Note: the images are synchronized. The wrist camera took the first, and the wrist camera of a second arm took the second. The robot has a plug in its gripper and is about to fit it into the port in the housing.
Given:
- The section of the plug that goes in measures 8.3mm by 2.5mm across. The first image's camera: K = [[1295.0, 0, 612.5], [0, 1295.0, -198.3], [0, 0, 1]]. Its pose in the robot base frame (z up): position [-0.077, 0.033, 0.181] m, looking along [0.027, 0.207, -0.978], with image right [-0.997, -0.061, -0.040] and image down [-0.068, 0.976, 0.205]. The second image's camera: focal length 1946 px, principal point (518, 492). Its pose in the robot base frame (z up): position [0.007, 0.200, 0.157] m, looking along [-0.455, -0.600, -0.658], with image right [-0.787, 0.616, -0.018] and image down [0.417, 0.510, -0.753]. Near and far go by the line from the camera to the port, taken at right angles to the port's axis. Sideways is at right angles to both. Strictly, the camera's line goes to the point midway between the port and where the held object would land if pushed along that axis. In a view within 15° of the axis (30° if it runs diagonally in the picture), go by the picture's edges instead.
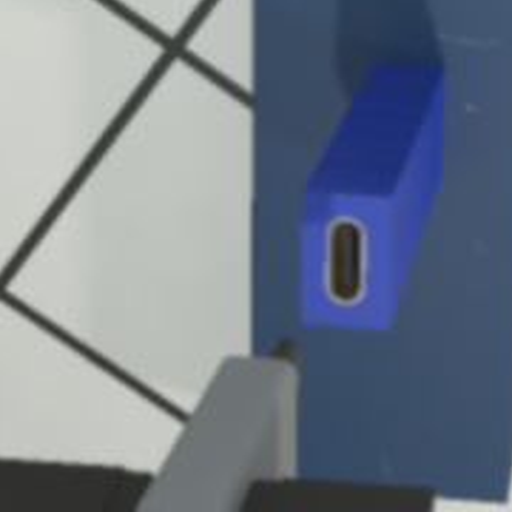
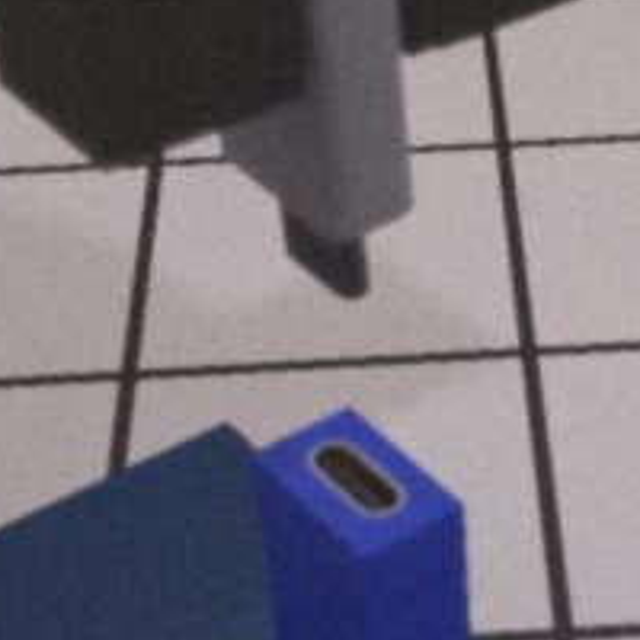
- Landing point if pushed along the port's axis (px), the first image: (339, 260)
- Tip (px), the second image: (327, 272)
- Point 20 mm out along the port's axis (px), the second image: (333, 251)
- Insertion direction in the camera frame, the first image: [0.04, -0.21, 0.98]
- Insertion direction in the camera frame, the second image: [0.02, 0.75, 0.66]
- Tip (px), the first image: (287, 378)
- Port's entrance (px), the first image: (345, 261)
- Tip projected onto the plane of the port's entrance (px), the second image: (348, 481)
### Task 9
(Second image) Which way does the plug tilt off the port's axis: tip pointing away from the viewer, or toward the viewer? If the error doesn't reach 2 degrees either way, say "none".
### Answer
none
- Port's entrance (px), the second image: (355, 478)
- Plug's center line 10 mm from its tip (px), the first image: (247, 458)
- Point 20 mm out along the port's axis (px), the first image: (289, 389)
